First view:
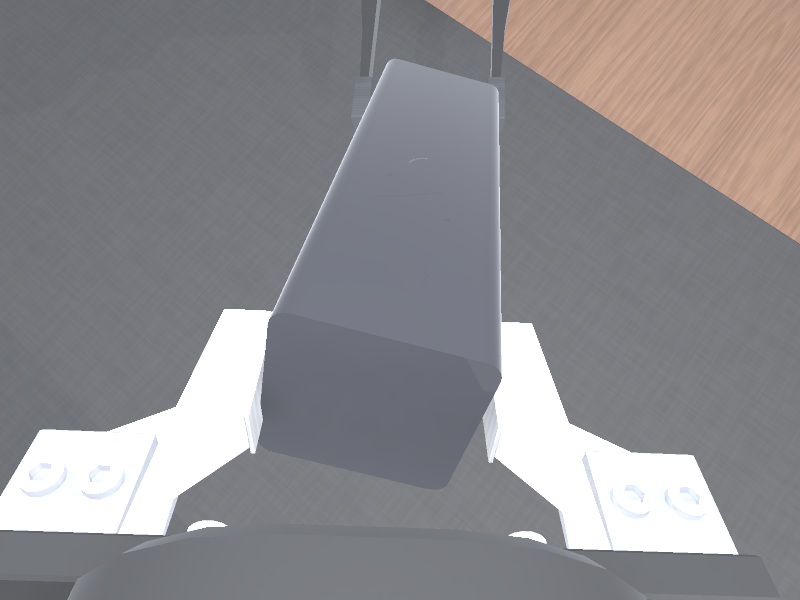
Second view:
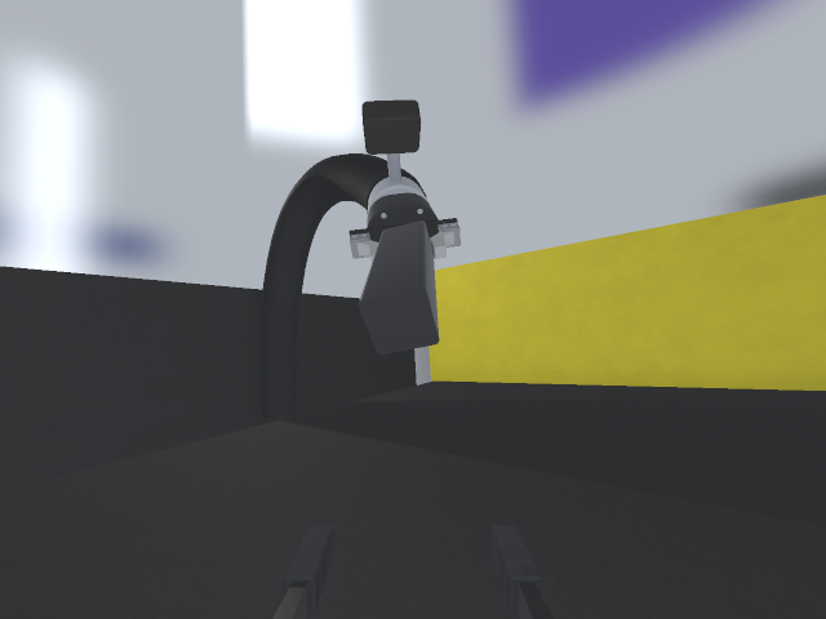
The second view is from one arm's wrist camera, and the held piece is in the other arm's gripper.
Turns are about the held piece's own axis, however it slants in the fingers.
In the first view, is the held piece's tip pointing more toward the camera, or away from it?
Away
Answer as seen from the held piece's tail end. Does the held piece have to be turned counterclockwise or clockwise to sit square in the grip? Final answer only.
Counterclockwise
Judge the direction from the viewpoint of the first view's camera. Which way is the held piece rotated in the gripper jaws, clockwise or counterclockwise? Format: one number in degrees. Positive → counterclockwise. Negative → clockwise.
-9
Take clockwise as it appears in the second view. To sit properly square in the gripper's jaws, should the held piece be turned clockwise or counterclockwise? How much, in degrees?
Clockwise, 9°
